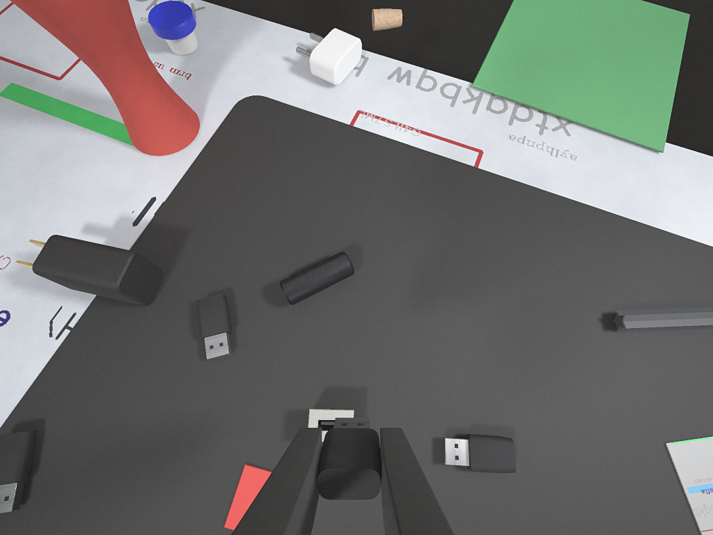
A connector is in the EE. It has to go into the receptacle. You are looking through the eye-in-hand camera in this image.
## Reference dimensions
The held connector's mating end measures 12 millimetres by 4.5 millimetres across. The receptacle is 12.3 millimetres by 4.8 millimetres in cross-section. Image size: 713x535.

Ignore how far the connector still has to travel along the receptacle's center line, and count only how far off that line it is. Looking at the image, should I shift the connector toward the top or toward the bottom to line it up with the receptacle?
Shift it toward the bottom of the image.
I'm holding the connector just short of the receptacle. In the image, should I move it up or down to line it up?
down
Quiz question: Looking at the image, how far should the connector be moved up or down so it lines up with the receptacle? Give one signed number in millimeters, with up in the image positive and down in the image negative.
-2 mm
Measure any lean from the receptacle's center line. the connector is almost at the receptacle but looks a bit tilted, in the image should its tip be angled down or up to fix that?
its tip should be angled down.
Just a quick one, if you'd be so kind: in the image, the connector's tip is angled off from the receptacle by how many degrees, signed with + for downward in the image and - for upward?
-22°
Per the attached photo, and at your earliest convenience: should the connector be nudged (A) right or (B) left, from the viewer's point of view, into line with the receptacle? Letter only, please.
B
